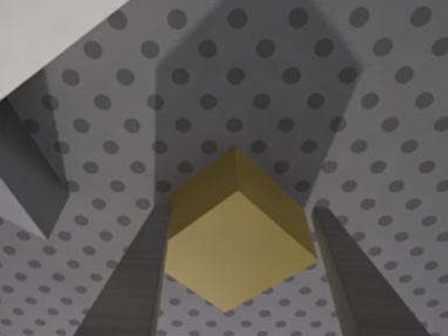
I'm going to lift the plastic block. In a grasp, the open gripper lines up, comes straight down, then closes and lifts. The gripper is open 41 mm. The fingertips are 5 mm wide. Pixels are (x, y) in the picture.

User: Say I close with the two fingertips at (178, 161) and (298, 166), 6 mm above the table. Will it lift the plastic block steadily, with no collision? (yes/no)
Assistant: no
